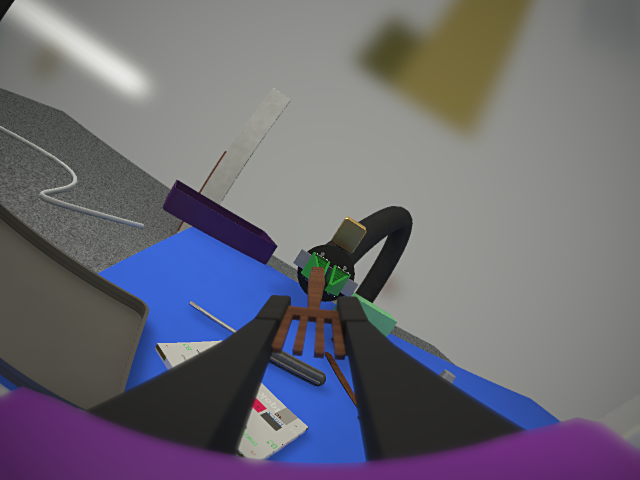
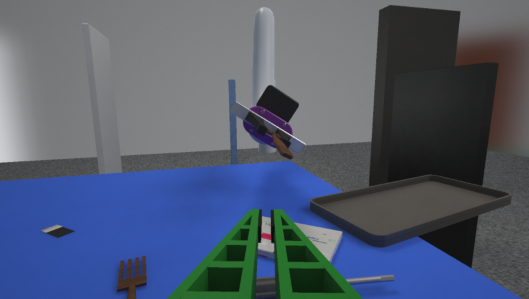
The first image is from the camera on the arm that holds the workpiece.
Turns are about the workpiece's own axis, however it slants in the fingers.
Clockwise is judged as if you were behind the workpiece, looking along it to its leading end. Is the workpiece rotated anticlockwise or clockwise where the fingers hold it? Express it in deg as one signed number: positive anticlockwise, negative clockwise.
-5

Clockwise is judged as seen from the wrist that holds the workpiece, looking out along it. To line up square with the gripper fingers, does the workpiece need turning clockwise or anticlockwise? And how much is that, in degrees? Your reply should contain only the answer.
anticlockwise, 5°

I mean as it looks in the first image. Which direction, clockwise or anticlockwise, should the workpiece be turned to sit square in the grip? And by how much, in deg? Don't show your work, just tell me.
anticlockwise, 5°
